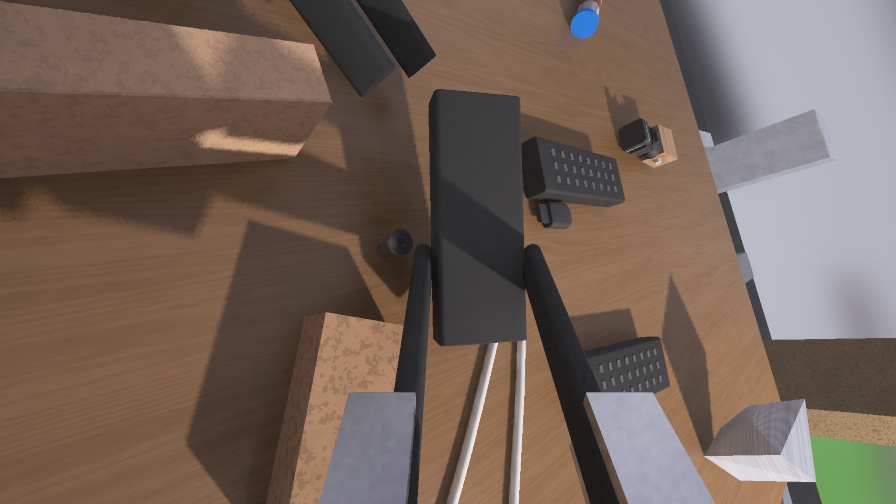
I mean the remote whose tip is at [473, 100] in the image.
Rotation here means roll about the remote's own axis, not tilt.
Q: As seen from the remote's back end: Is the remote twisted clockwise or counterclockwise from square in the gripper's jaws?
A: clockwise
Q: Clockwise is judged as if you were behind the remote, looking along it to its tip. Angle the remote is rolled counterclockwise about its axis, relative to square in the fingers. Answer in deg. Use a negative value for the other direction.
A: -13
